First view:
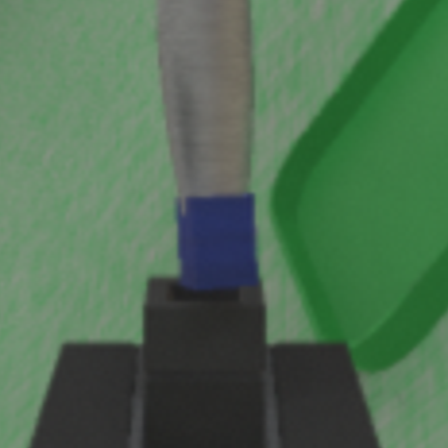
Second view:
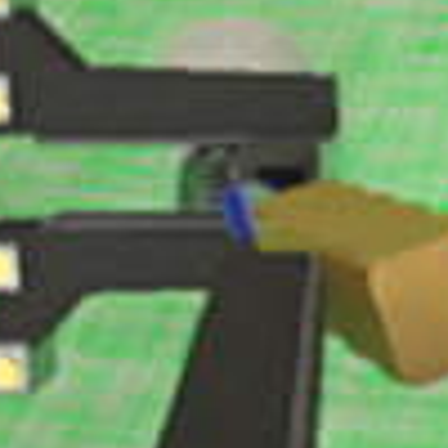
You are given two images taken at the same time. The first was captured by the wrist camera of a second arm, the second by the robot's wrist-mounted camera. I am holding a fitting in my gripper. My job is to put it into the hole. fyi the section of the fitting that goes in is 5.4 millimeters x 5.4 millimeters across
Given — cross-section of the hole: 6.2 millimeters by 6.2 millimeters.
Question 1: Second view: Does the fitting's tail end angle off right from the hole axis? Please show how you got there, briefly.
Tip at [241, 205]
50 mm back along its center line: [332, 251]
If it were straight, that would be at [240, 284]
The difference has a component of 92.4 px right
At about 10.59 px/mm, that's 92.4 / 10.59 = 8.7 mm
Its tail end leans asin(8.7 / 50) = 10° that way, so its tip points left
=> yes

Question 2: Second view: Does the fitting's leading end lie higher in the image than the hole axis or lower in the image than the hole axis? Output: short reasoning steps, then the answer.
Tip at [241, 205], hole at [280, 192]
Gap along the axis ≈ 1.8 mm
Pushed straight in, it lands at [241, 202]
Its miss has a component of 10.9 px down in the image
Scale that way ≈ 7.74 px/mm
Offset = 10.9 / 7.74 = 1.4 mm
=> lower

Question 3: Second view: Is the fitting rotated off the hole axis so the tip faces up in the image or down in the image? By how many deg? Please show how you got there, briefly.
Tip at [241, 205]
50 mm back along its center line: [332, 251]
If it were straight, that would be at [240, 284]
The difference has a component of 31.1 px up in the image
At about 10.27 px/mm, that's 31.1 / 10.27 = 3.0 mm
Its tail end leans asin(3.0 / 50) = 3° that way, so its tip points down in the image
=> down, 3°

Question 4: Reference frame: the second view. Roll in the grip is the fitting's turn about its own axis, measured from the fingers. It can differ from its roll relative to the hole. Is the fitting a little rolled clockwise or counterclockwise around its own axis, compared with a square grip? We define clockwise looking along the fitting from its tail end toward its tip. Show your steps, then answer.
Across its tip, its midline runs from [221, 212] to [261, 197]
Square in the fingers, that would run from [220, 205] to [262, 204]
So it's rolled about 18° counterclockwise
=> counterclockwise

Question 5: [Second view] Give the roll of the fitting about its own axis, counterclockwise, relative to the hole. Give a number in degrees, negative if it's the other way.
16
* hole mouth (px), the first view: [204, 291]
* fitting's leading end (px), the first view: [219, 285]
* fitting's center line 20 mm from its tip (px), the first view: [206, 53]
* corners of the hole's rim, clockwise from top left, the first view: [170, 282], [238, 282], [240, 300], [169, 300]
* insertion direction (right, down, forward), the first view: [0.00, 1.00, 0.02]
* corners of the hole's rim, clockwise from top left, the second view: [255, 168], [303, 167], [305, 214], [257, 216]
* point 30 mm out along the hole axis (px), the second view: [286, 231]
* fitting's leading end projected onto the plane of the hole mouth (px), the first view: [218, 306]

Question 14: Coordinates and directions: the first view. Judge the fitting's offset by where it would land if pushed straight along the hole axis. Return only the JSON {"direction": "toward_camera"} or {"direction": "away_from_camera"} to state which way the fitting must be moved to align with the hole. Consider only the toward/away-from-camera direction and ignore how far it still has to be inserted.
{"direction": "away_from_camera"}
